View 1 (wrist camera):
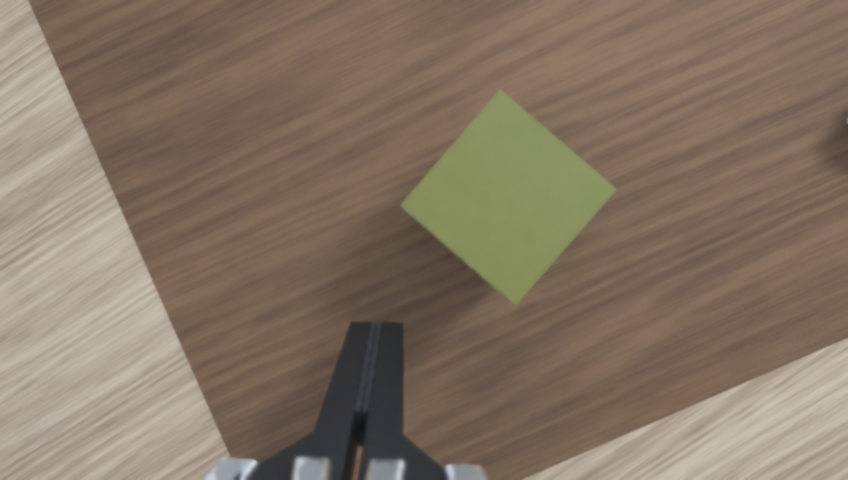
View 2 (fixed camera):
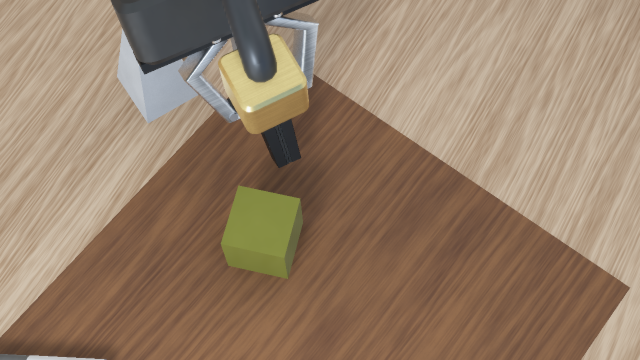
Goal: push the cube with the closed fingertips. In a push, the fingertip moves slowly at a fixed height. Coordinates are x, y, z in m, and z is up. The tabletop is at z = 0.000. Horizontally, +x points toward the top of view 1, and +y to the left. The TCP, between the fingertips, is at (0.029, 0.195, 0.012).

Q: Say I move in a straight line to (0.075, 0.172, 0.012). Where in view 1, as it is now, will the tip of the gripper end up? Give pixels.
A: (459, 173)

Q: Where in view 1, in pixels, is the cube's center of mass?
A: (496, 203)

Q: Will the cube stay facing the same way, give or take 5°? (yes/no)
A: no
